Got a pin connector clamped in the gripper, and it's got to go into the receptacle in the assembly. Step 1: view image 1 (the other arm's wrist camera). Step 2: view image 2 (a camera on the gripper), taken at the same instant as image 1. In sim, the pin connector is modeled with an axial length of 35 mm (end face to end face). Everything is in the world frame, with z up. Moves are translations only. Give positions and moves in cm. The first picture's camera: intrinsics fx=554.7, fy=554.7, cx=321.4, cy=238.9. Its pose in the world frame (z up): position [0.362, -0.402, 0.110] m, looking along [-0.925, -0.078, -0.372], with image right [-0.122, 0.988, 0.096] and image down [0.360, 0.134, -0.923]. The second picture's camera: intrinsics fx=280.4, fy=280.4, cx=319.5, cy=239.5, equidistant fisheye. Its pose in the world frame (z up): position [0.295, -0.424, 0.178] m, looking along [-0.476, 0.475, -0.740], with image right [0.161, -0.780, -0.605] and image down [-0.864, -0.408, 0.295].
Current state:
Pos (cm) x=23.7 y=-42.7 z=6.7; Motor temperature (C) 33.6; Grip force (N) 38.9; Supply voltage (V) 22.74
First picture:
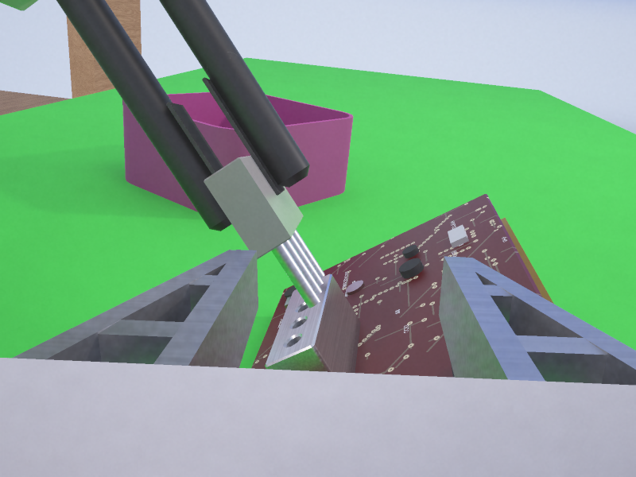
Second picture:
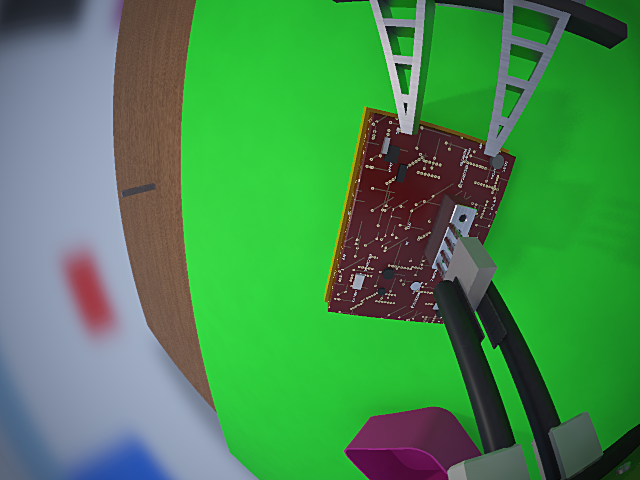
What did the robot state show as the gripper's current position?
x=23.7 y=-42.7 z=6.7
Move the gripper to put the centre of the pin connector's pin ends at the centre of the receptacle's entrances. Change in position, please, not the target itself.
x=0.2 y=-0.3 z=-0.6
